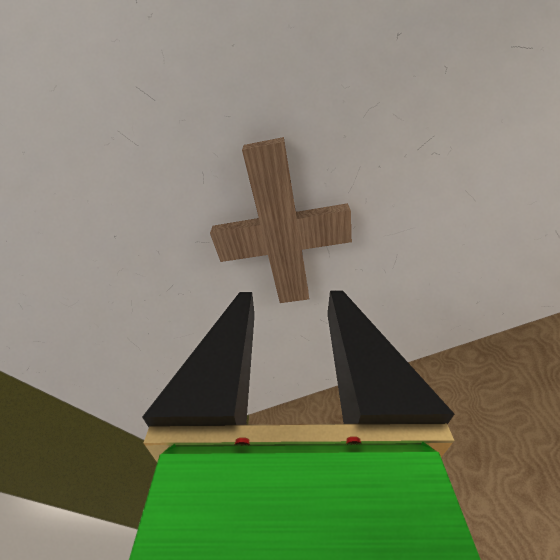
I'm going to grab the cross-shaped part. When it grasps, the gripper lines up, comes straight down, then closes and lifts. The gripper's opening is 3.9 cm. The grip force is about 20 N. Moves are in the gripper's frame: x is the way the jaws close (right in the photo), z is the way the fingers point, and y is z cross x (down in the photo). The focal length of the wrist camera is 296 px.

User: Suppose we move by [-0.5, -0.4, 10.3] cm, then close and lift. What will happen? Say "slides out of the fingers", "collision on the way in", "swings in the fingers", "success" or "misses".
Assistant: collision on the way in

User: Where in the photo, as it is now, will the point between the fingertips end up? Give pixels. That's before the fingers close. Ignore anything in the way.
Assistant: [281, 209]
